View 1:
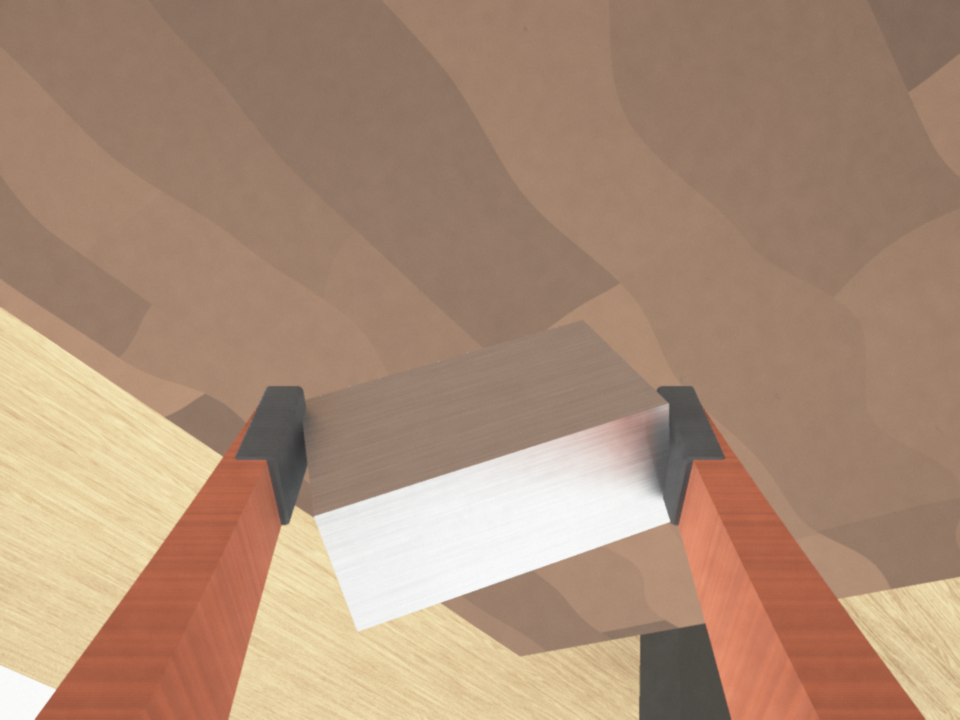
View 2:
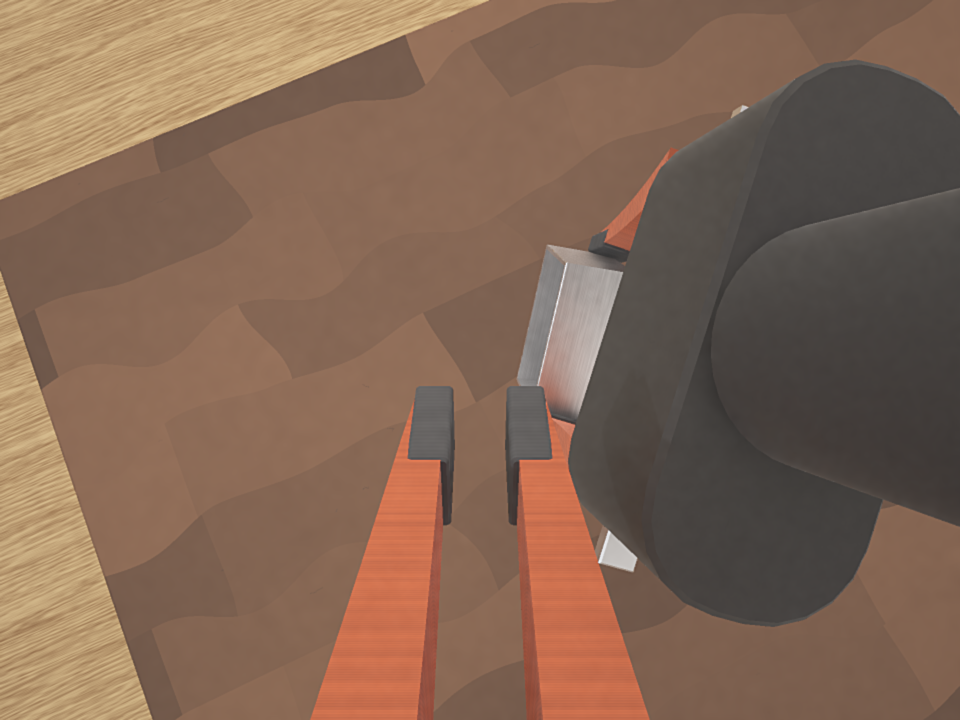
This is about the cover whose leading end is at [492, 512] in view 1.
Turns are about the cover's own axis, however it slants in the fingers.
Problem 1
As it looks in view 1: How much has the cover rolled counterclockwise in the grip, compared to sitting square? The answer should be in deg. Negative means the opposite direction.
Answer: 17
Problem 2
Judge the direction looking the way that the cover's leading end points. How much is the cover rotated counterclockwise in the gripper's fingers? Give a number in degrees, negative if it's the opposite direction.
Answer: 17
